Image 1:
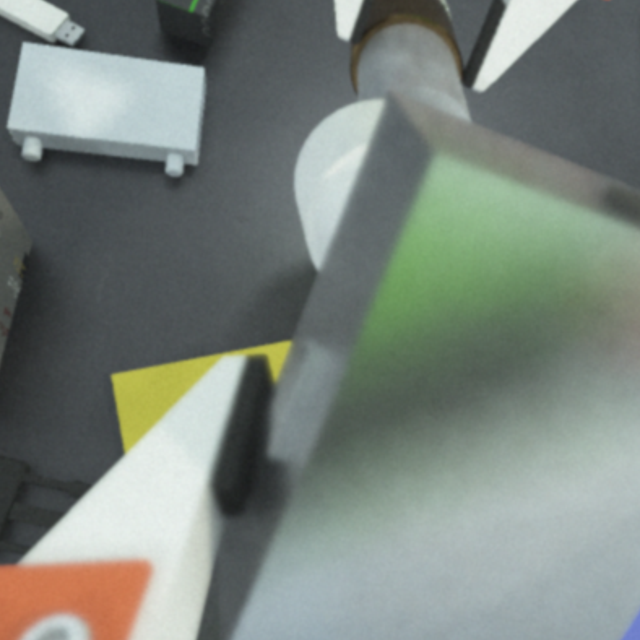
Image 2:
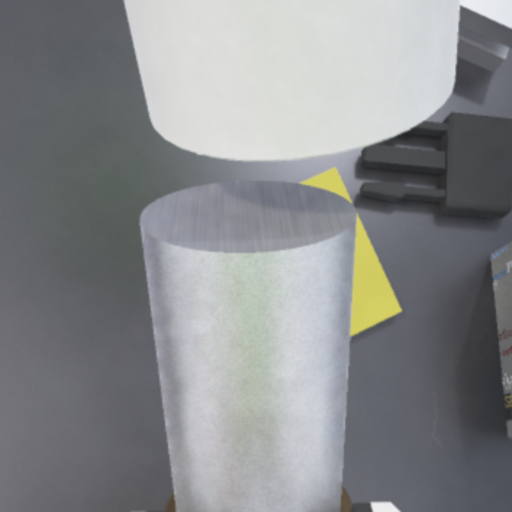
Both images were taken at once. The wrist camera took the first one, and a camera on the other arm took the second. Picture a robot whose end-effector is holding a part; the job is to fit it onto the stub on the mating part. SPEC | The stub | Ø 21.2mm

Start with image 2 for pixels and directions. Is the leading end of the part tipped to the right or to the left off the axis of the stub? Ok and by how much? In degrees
5° right
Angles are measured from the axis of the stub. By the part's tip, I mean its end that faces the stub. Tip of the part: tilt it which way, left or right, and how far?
5° to the left
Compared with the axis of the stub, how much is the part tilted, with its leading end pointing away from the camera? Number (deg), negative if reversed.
9
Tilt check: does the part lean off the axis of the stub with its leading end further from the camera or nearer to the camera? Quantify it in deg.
9° further
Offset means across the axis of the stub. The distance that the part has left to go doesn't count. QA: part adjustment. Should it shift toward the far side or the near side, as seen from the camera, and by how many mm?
Near side, 5.8 mm
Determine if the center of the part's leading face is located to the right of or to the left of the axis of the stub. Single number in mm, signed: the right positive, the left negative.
5.1
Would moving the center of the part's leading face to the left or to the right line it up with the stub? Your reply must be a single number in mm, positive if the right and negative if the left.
-5.1
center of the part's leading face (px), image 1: (379, 182)
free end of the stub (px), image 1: (416, 143)
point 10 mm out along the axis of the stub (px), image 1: (420, 166)
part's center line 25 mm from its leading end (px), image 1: (407, 238)
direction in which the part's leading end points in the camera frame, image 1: [-0.30, -0.48, 0.82]
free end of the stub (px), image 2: (248, 212)
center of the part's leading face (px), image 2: (299, 93)
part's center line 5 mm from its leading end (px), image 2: (294, 35)
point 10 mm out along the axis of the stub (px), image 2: (244, 98)
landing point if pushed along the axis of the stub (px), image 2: (298, 193)
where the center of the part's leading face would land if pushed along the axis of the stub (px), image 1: (378, 160)
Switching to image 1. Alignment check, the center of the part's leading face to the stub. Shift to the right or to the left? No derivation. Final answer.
right
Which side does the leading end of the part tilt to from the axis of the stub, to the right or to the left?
left
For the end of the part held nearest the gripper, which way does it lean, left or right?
right
